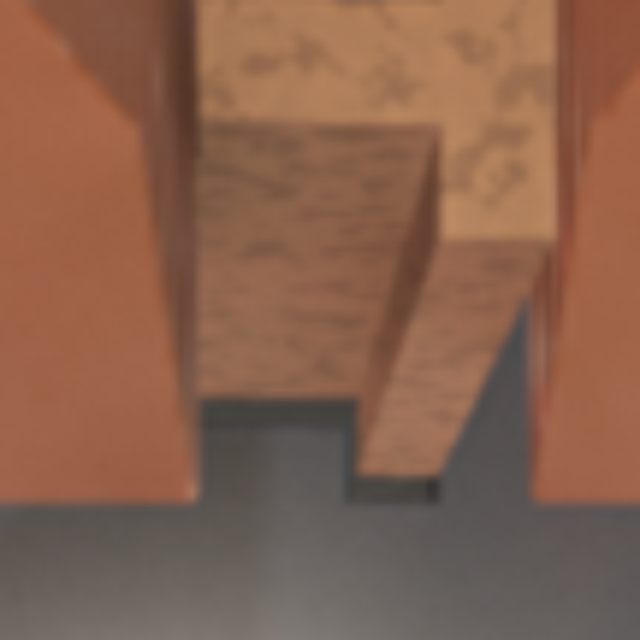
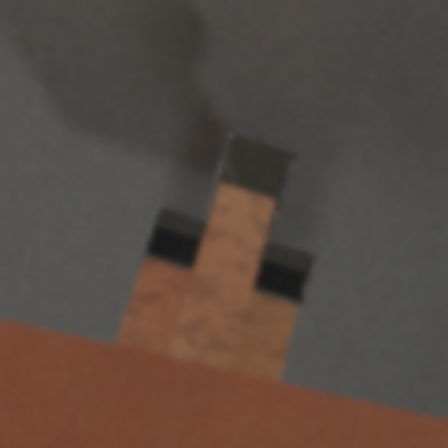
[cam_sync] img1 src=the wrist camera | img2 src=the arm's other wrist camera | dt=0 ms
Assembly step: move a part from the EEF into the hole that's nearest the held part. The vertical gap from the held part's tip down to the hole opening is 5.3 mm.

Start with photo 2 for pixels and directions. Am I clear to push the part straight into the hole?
Yes. It's lined up and straight, so guide it straight in.
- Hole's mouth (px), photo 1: [312, 378]
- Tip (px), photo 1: [313, 353]
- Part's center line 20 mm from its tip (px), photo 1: [338, 237]
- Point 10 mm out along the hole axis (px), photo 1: [323, 329]
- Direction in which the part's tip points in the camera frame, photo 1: [-0.05, 0.07, 1.00]
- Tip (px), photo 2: [228, 258]
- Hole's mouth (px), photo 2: [241, 212]
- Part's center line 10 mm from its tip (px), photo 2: [199, 357]
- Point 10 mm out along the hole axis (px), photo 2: [214, 306]
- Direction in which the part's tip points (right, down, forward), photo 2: [0.18, -0.33, 0.93]
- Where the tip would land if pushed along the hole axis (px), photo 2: [242, 210]
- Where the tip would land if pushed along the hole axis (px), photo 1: [308, 378]
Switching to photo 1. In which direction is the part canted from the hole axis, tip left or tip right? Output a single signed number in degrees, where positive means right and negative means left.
0
